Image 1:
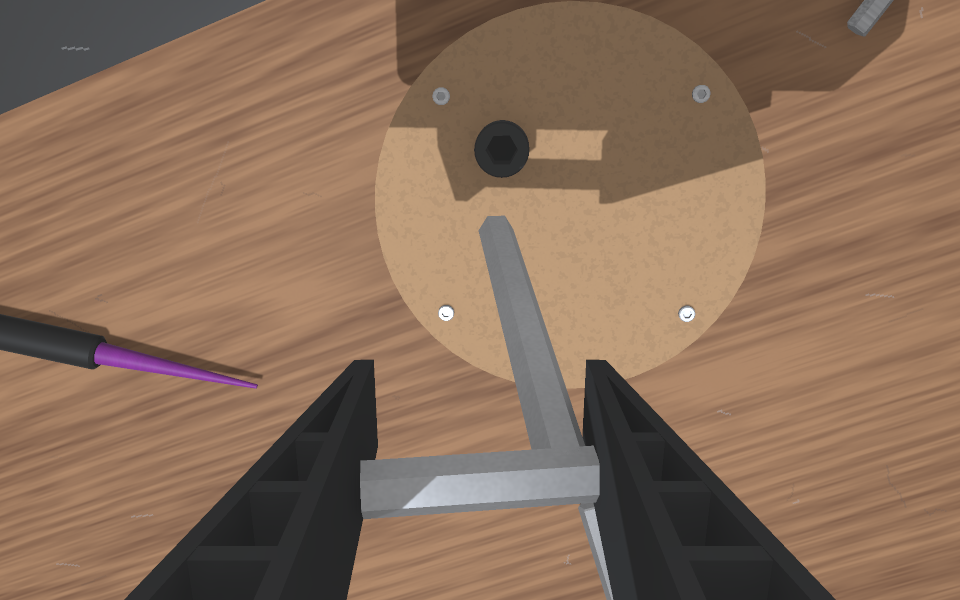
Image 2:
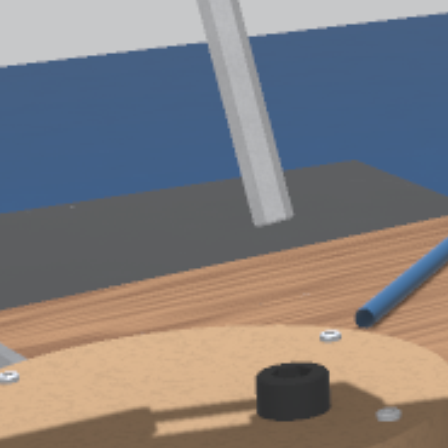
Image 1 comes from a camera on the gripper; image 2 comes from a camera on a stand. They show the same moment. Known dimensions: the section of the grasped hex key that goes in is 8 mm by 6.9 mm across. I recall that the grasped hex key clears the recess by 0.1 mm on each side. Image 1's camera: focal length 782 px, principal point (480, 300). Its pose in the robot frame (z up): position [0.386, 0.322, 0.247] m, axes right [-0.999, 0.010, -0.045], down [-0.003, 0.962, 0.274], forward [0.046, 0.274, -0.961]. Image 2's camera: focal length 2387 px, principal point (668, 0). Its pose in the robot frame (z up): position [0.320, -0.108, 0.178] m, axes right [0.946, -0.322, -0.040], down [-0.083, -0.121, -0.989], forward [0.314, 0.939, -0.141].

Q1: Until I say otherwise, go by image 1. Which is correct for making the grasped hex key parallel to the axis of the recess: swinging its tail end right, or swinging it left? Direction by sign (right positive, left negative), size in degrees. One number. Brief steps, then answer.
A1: Tip at (495, 228)
50 mm back along its center line: (531, 352)
If it were straight, that would be at (487, 285)
The difference has a component of 43.9 px right
At about 5.89 px/mm, that's 43.9 / 5.89 = 7.5 mm
Its tail end leans asin(7.5 / 50) = 9° that way, so its tip points left
Final answer: -9

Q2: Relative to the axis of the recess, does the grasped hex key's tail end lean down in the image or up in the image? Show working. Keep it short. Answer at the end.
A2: Tip at (495, 228)
50 mm back along its center line: (531, 352)
If it were straight, that would be at (487, 285)
The difference has a component of 70.2 px down in the image
At about 5.62 px/mm, that's 70.2 / 5.62 = 12.5 mm
Its tail end leans asin(12.5 / 50) = 14° that way, so its tip points up in the image
Final answer: Down

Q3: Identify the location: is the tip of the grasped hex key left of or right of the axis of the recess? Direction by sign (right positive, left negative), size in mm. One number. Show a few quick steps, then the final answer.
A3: Tip at (495, 228), recess at (501, 150)
Gap along the axis ≈ 26.2 mm
Pushed straight in, it lands at (498, 210)
Its miss has a component of 3.0 px left
Scale that way ≈ 3.89 px/mm
Offset = 3.0 / 3.89 = 0.8 mm
Final answer: -0.8

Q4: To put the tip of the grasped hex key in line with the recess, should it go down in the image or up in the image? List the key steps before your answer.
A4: Tip at (495, 228), recess at (501, 150)
Gap along the axis ≈ 26.2 mm
Pushed straight in, it lands at (498, 210)
Its miss has a component of 60.0 px down in the image
Scale that way ≈ 3.9 px/mm
Offset = 60.0 / 3.9 = 15.4 mm
Final answer: Up
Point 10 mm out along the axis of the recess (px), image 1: (500, 153)
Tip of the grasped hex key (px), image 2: (274, 222)
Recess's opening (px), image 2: (291, 372)
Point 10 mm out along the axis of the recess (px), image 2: (288, 321)
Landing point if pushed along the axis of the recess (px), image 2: (283, 350)

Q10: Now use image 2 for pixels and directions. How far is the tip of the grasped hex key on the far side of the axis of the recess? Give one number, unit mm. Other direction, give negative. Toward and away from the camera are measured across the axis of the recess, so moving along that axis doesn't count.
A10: 15.4

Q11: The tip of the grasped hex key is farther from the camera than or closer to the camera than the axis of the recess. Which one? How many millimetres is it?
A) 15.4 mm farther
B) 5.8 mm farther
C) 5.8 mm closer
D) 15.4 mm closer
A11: A
